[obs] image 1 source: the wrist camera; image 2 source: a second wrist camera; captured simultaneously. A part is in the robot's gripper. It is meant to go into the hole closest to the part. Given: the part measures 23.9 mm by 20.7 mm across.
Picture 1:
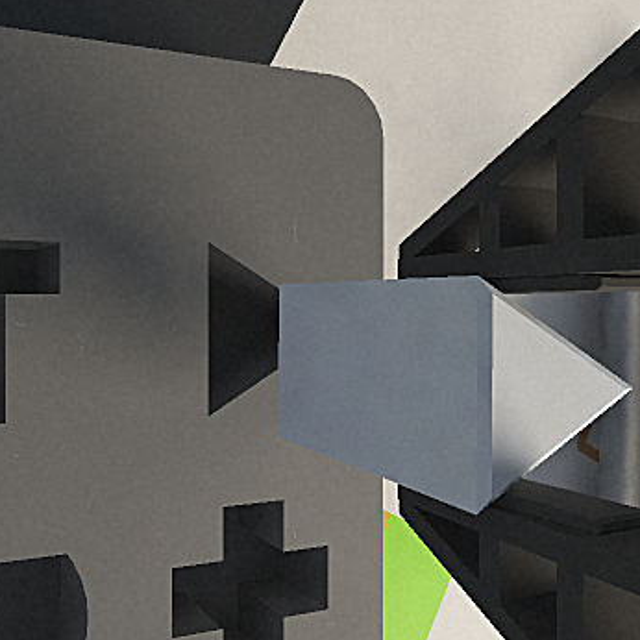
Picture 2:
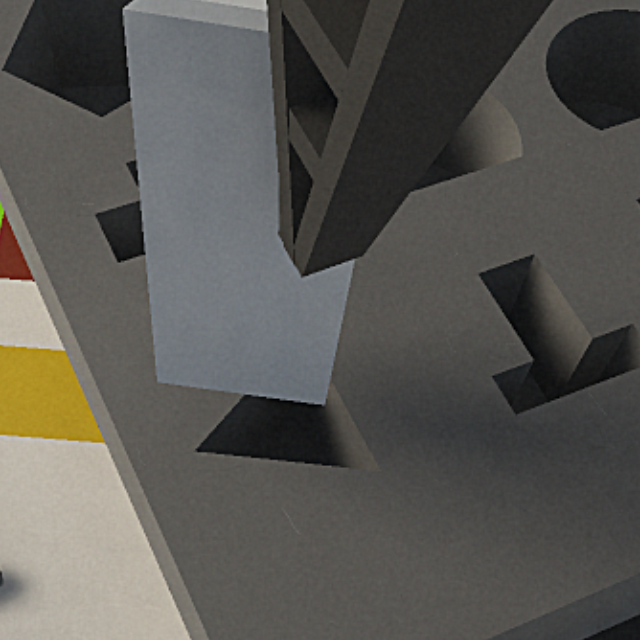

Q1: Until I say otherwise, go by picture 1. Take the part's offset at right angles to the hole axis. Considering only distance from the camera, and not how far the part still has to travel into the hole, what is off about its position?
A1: It is too far from the camera

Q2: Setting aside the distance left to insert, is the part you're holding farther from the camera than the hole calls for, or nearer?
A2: Farther

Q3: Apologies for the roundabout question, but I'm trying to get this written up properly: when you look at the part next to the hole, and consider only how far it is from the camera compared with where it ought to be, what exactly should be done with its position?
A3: Move it closer to the camera

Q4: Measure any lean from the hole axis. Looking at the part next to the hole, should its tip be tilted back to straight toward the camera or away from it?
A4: Its tip should be tilted back toward the camera.

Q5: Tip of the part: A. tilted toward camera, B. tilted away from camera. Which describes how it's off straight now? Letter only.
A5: B

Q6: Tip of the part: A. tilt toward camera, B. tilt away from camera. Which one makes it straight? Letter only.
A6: A

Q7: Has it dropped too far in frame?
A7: Yes
